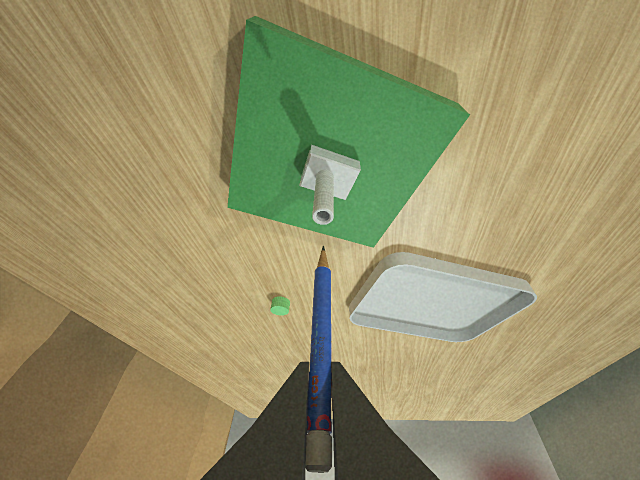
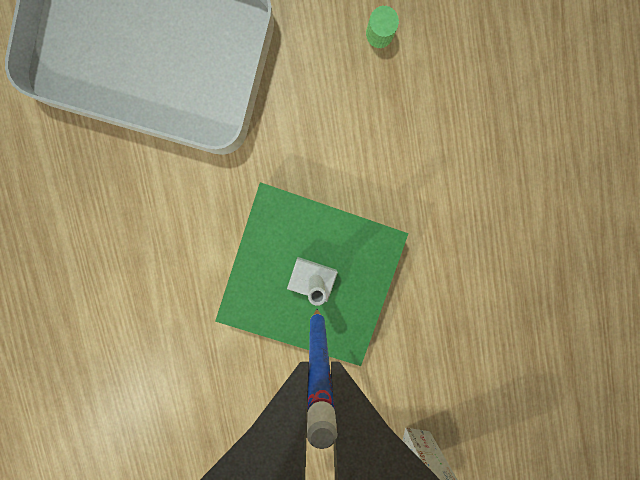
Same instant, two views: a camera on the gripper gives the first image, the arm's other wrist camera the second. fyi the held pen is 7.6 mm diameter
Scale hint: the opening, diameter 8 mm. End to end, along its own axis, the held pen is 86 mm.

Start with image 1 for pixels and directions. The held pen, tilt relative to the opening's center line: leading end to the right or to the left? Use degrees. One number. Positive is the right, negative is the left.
-1
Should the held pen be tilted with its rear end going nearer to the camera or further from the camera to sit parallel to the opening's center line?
Further
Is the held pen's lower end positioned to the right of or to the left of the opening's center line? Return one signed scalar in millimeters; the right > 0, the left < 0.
1.0
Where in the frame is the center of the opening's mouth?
(322, 217)
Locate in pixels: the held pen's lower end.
(323, 246)
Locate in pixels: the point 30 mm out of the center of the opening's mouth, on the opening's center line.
(320, 256)
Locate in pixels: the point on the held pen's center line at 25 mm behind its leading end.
(322, 286)
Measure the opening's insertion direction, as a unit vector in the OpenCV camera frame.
[0.04, -0.71, 0.70]
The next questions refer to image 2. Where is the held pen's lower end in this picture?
(316, 309)
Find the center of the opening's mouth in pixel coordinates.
(317, 296)
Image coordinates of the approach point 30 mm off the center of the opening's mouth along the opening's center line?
(319, 312)
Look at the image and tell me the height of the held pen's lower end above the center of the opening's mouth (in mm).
23.4
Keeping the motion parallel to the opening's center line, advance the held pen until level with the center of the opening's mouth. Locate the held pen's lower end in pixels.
(315, 297)
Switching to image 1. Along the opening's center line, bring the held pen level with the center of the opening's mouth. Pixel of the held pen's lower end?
(324, 216)
